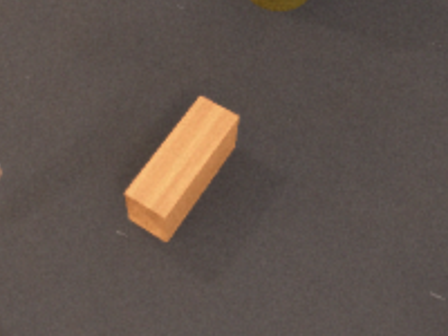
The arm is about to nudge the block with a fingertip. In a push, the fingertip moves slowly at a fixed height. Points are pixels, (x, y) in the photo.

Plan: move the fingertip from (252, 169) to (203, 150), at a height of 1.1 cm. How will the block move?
It slides, and turns counterclockwise by about 25° (seen from above).
